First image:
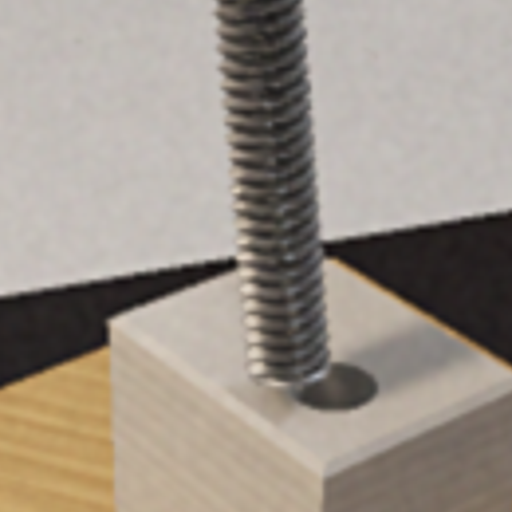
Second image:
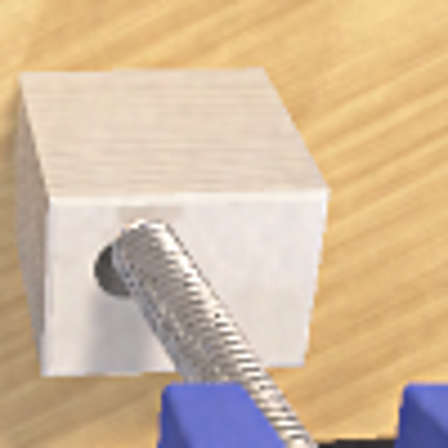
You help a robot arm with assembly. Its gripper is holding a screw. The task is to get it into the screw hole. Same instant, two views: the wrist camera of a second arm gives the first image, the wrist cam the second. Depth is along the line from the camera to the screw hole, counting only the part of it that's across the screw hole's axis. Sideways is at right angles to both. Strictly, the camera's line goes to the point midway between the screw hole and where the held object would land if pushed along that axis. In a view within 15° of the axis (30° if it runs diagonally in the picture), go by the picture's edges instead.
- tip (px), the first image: (289, 372)
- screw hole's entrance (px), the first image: (332, 386)
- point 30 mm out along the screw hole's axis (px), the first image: (348, 89)
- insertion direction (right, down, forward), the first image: [0.02, 0.80, 0.60]
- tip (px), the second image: (141, 246)
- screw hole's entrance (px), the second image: (130, 268)
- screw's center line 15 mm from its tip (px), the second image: (189, 320)
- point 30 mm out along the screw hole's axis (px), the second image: (176, 427)
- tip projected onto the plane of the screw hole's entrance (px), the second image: (136, 231)
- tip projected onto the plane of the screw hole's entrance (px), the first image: (288, 402)
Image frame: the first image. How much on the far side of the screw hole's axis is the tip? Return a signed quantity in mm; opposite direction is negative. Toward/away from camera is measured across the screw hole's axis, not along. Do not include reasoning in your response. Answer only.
-2.9
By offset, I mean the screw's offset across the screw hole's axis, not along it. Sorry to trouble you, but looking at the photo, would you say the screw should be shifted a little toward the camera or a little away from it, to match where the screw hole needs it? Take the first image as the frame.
away
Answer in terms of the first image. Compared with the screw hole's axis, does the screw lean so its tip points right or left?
right
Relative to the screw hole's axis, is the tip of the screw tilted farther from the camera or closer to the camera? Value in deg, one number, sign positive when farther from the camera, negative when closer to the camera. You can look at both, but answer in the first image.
-8
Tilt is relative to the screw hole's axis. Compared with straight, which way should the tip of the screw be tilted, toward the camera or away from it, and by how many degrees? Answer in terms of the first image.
Away from the camera, 8°
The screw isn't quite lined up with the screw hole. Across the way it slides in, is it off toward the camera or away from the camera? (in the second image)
toward
